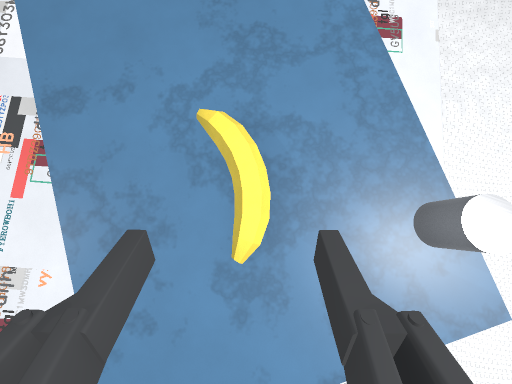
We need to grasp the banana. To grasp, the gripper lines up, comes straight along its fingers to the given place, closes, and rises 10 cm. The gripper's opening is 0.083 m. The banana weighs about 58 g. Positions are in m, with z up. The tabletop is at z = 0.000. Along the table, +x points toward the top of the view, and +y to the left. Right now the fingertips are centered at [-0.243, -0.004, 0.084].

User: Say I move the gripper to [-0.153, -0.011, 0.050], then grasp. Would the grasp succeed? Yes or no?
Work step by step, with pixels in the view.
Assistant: Open fingertips: [190, 111] and [309, 111]
Their height above the table: 0.050 m
Way in: clear.
Between the pads: nothing. They close 0.028 m to the side of it.
Answer: No

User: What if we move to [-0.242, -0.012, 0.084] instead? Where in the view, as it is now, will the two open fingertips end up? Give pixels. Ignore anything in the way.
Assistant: [166, 245] and [331, 245]

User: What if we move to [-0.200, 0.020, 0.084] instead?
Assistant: [112, 165] and [267, 165]

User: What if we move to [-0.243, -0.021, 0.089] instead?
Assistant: [181, 246] and [354, 247]

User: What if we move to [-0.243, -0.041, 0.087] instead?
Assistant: [223, 246] and [393, 246]

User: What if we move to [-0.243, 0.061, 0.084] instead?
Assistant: [22, 245] and [186, 246]

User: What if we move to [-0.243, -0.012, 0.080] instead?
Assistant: [169, 245] and [329, 245]

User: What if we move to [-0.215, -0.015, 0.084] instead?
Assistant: [175, 191] and [334, 191]

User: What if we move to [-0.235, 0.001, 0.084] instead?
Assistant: [142, 231] and [306, 231]
